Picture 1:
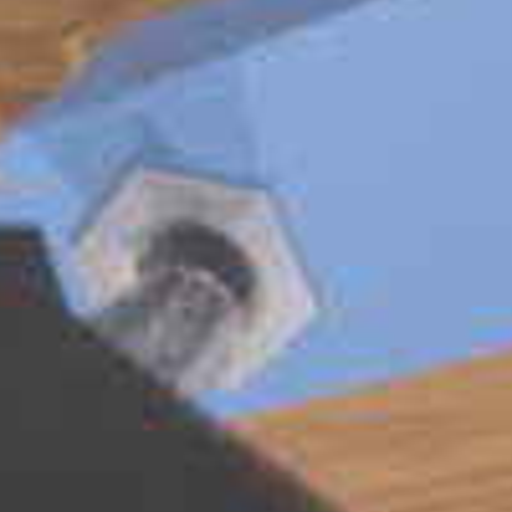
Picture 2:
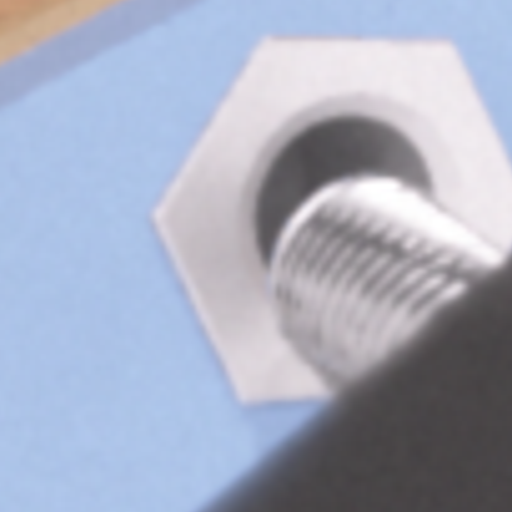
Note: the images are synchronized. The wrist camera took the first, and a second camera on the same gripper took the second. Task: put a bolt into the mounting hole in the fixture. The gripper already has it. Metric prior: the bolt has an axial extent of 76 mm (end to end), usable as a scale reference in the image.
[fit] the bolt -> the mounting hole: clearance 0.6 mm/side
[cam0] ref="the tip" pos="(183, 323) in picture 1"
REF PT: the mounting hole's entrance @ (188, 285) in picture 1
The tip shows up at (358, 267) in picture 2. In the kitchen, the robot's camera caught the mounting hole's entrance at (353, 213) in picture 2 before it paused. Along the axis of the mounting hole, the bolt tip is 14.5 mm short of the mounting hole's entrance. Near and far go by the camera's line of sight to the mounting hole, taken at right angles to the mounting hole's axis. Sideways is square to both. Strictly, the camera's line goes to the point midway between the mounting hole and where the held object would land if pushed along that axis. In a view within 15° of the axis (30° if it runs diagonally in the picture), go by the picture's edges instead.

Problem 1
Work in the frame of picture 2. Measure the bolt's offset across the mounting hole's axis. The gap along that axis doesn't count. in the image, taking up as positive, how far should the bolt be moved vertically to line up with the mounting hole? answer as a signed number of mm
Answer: +4.2 mm
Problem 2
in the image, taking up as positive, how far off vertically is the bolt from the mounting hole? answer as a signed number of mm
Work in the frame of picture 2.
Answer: -4.2 mm
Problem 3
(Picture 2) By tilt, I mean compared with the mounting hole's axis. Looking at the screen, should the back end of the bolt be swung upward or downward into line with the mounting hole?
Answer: upward
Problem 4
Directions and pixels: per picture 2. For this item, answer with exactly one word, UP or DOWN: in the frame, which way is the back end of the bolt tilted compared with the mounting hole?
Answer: DOWN
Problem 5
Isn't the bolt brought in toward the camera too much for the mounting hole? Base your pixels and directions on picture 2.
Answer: Yes
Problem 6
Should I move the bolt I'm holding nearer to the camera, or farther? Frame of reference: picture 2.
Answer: I should move it farther.
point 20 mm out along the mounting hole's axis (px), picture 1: (136, 360)
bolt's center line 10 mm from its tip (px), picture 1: (154, 348)
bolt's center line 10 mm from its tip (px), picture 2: (401, 306)
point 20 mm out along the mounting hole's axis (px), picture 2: (428, 230)
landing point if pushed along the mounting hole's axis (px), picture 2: (308, 252)
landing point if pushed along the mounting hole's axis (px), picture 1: (218, 270)
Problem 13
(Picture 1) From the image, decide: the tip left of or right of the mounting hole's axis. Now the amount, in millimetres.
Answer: right, 2.3 mm
